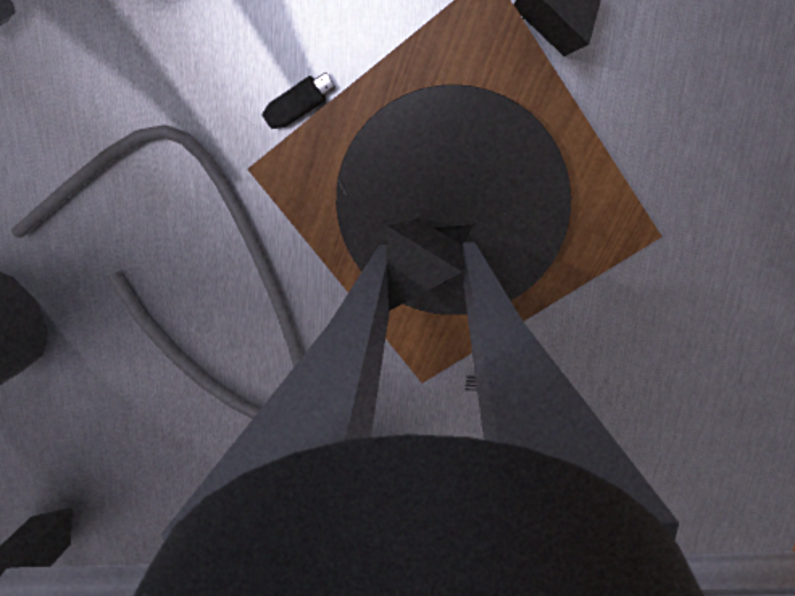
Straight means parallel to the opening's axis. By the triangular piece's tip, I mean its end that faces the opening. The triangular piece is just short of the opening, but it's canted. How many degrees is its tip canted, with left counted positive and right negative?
-10°
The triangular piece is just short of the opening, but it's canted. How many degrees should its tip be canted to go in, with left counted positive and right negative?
+10°
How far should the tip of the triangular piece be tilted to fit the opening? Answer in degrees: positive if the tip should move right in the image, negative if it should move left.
-10°
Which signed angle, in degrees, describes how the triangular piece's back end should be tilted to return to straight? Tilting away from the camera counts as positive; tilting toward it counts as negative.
+9°
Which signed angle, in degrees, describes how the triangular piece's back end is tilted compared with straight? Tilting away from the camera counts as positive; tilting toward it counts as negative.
-9°
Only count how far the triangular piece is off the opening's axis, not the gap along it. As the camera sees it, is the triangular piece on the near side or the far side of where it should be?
the far side
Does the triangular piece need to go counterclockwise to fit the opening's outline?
Yes
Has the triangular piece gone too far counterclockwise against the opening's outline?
No
